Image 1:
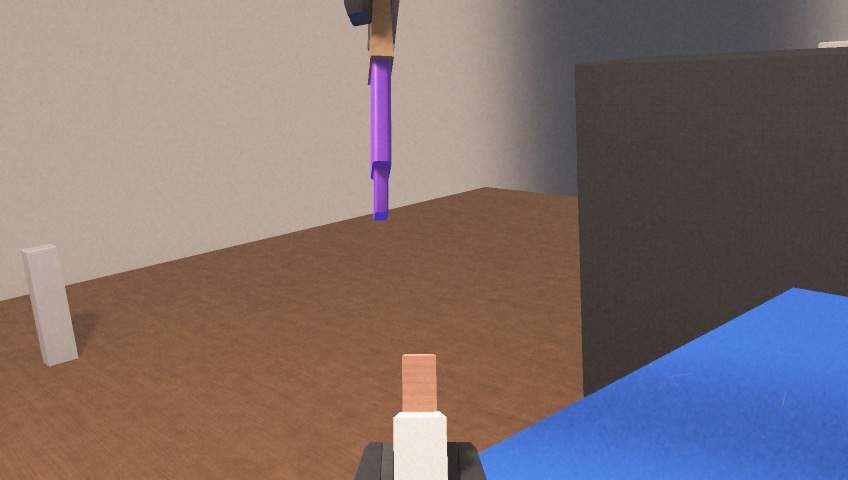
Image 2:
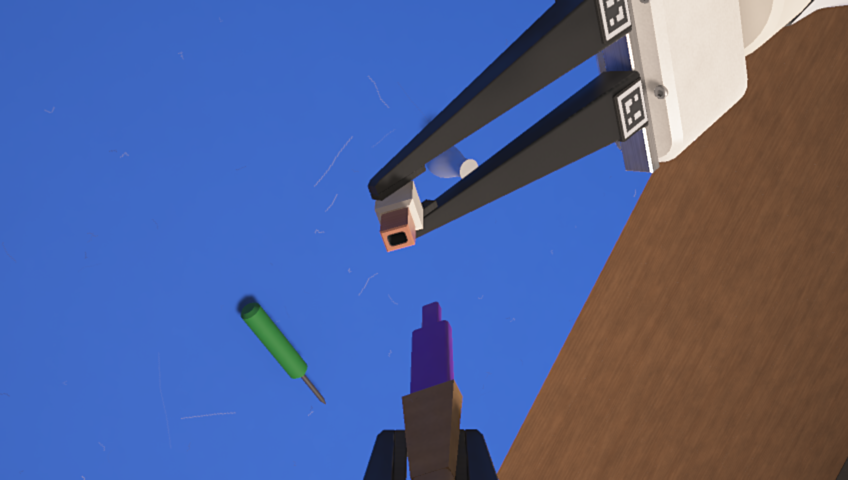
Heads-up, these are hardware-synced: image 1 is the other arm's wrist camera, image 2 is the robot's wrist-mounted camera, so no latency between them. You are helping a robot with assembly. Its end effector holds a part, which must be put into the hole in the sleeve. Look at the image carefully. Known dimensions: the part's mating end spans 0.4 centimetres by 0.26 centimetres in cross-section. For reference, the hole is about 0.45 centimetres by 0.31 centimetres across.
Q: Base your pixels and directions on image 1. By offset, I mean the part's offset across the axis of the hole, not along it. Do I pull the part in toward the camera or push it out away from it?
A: Push it out away from the camera, 6.6 mm.
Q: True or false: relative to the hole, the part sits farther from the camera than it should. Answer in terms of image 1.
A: False
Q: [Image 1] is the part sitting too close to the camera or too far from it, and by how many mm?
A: too close to the camera, 6.6 mm
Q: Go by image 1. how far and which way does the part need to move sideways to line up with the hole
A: 6.7 mm right
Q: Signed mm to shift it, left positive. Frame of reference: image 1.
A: -6.7 mm
